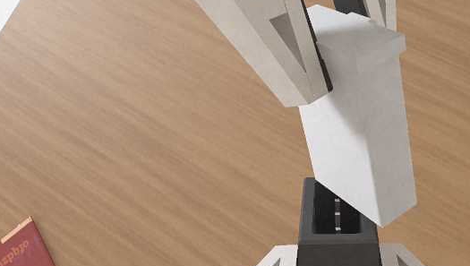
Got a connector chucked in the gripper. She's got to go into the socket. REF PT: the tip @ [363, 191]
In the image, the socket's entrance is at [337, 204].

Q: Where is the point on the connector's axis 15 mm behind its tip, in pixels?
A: [347, 103]
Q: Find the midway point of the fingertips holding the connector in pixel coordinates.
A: [345, 78]
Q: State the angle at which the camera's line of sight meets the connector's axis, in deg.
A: 49.8
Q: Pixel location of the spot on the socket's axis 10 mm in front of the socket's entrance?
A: [335, 142]
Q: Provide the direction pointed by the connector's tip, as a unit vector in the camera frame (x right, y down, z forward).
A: [0.17, 0.85, 0.50]
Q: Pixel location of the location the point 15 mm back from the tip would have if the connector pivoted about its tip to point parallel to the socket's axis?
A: [363, 91]
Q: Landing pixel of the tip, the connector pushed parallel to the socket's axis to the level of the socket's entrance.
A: [364, 210]
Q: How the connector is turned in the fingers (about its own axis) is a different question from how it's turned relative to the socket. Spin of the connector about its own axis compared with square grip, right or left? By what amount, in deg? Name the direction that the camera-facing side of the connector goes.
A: 14.8° left
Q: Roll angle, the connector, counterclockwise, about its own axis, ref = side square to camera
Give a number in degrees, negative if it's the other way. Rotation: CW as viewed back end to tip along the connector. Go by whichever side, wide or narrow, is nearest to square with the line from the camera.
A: 33.6
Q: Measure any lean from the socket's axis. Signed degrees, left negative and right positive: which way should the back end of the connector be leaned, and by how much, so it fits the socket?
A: +8.0°
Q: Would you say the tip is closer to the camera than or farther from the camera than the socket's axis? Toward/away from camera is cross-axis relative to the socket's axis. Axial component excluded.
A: closer
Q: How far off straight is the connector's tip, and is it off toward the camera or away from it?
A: 13.0°, away from the camera
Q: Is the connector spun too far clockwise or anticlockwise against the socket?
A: anticlockwise
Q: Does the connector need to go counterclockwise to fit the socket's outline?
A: No
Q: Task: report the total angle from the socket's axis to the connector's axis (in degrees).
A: 15.2
